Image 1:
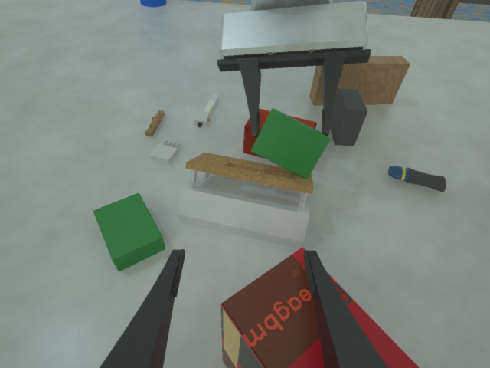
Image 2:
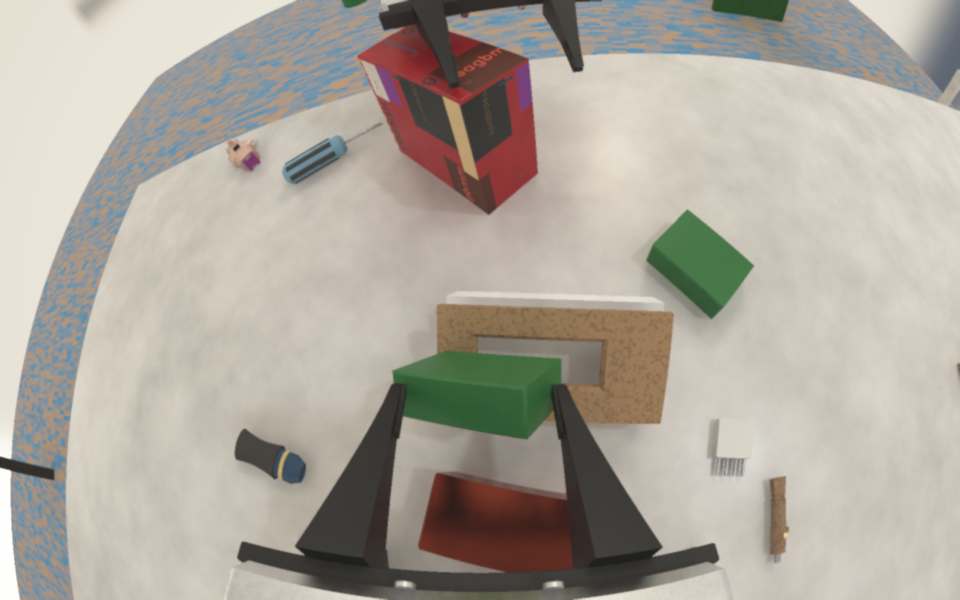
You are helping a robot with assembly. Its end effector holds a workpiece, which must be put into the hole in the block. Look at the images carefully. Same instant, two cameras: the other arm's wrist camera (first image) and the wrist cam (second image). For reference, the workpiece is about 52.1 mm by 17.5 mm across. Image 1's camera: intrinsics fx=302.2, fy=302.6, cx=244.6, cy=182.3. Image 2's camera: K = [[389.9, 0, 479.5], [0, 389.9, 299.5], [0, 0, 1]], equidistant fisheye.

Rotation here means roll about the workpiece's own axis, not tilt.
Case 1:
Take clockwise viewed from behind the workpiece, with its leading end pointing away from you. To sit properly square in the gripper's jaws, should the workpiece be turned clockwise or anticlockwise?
Clockwise
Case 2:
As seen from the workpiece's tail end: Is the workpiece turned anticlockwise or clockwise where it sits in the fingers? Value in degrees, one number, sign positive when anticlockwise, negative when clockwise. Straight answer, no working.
3
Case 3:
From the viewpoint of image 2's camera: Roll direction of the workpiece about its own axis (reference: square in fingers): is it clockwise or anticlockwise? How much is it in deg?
3 degrees anticlockwise
